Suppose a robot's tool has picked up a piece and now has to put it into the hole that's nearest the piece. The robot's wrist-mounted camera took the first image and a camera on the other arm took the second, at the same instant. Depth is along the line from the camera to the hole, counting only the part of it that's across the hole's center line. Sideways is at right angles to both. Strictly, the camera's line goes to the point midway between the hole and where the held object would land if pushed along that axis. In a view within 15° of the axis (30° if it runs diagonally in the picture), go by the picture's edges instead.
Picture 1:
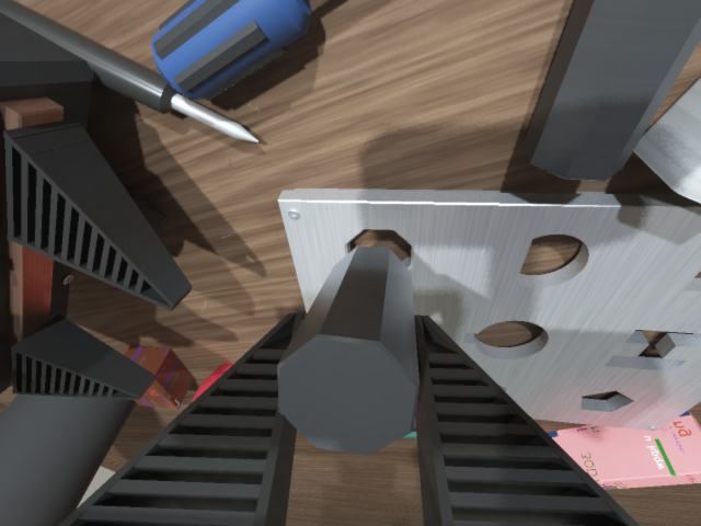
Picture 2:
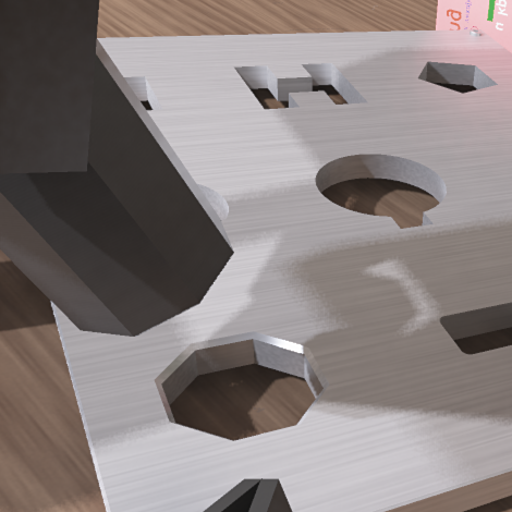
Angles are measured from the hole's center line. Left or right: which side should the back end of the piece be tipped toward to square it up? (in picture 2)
Right
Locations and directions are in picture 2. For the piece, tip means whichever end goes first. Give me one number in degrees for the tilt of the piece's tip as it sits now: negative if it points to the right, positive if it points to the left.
-25°
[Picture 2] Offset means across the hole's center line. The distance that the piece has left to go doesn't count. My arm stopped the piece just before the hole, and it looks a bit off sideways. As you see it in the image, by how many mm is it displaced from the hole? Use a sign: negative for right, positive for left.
+11.9 mm
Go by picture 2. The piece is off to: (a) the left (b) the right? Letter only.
a
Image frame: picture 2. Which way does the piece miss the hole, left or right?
left
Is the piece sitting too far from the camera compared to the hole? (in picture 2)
No
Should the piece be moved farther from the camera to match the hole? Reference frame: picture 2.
Yes
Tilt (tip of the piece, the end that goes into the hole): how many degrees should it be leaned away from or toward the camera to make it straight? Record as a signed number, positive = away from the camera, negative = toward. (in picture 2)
-4°
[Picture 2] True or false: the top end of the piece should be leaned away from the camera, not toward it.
True
